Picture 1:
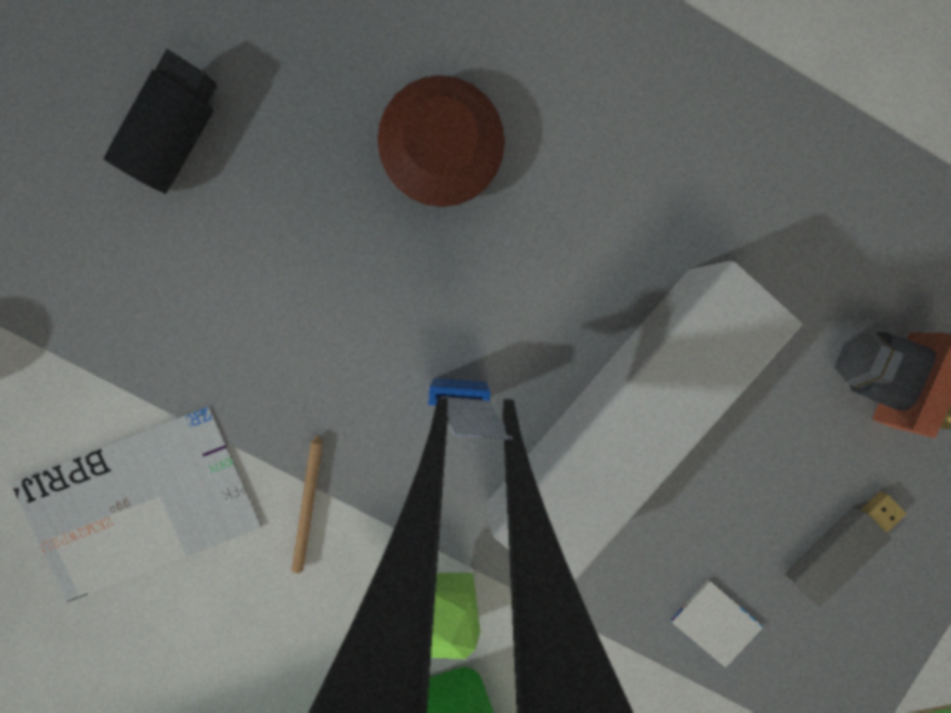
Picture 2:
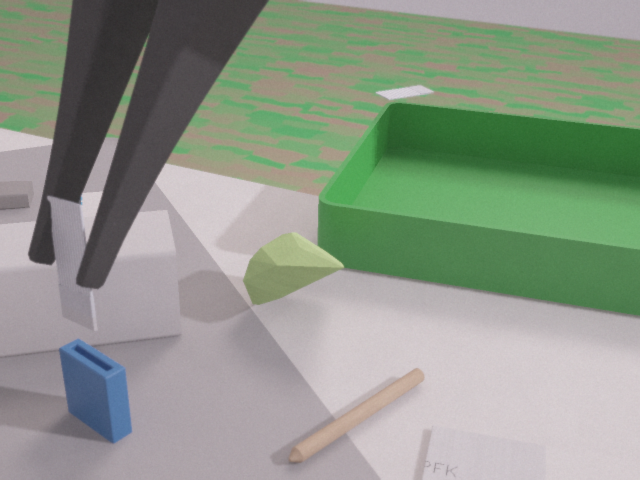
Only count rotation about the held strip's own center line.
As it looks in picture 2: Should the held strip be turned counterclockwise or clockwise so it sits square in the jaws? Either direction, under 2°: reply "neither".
Counterclockwise
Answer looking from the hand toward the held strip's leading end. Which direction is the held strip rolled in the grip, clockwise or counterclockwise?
Clockwise
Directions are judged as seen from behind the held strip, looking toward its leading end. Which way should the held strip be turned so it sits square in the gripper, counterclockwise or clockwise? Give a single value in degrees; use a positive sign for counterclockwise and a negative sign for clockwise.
+6.8
